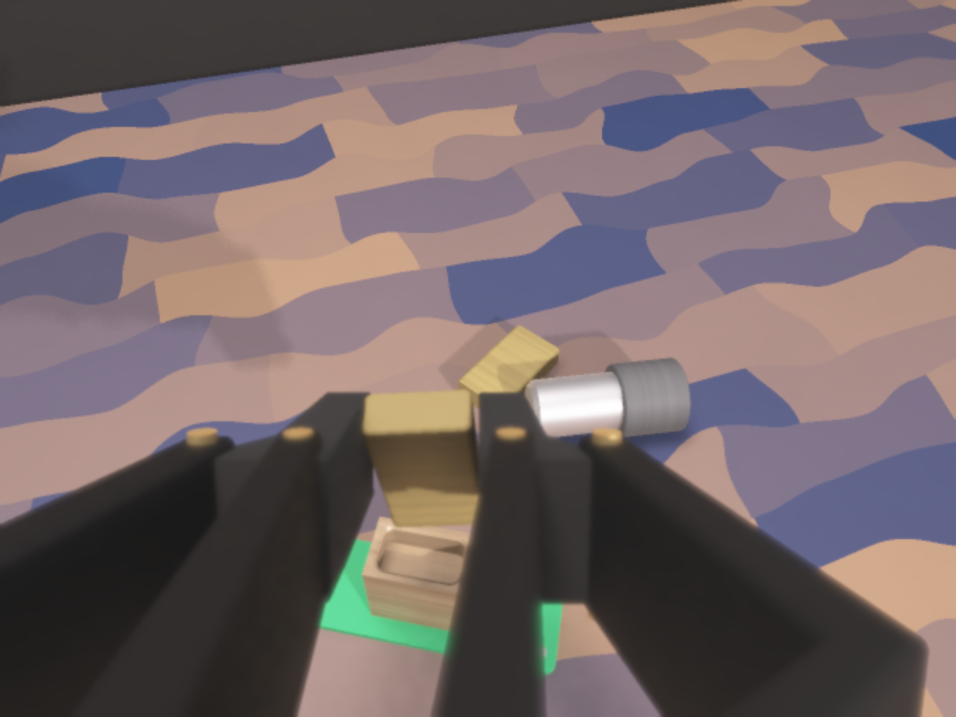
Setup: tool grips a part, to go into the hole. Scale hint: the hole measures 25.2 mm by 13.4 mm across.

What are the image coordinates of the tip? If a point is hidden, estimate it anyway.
(439, 508)

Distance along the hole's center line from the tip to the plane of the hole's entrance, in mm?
43.5 mm

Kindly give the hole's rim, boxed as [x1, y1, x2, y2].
[373, 526, 467, 584]

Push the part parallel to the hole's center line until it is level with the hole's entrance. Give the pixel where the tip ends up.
(441, 580)

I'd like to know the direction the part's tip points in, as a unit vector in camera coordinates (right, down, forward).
[0.08, 0.65, 0.76]

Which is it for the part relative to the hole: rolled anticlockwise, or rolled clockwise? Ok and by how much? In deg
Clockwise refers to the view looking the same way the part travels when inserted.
Anticlockwise, 11 degrees

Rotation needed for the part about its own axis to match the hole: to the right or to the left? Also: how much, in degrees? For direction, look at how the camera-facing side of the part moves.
Left, 11 degrees

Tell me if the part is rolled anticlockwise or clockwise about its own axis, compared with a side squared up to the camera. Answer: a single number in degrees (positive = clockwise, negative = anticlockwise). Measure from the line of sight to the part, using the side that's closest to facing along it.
+14

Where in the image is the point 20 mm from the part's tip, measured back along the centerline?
(429, 463)

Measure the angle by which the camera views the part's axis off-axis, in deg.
30 degrees

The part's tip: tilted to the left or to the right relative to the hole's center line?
Right

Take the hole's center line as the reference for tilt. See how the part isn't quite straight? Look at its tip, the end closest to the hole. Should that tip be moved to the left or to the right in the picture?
Left

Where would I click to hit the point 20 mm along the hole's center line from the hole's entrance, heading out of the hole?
(418, 522)

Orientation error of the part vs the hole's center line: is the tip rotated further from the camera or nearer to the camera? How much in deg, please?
Nearer, 1 degree

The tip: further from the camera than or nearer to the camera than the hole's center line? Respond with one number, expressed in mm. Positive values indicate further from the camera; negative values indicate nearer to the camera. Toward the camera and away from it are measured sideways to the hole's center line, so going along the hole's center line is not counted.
-8.5

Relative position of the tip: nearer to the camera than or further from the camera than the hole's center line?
Nearer

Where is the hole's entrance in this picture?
(421, 554)

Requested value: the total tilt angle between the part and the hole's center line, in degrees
6 degrees
